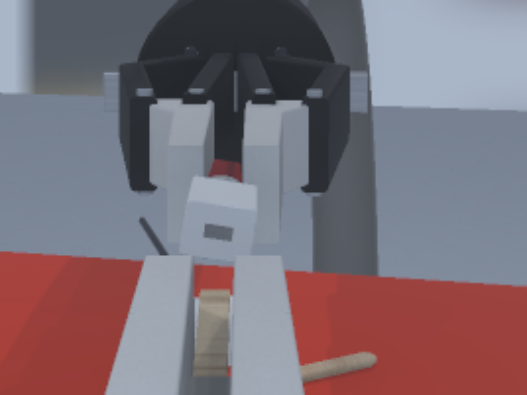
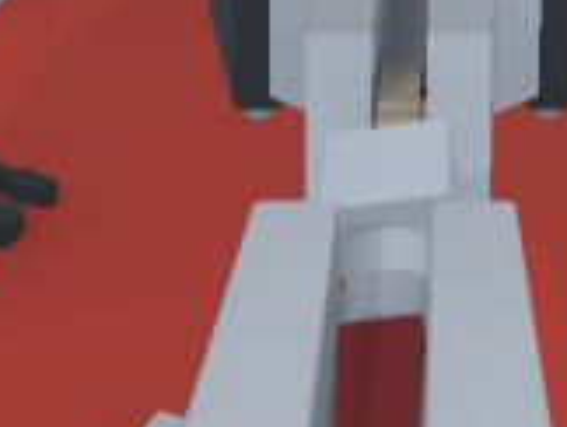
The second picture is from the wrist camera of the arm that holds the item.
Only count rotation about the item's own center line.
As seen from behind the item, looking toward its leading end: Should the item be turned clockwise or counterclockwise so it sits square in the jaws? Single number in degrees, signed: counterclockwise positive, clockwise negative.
-9

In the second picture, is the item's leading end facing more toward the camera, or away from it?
away
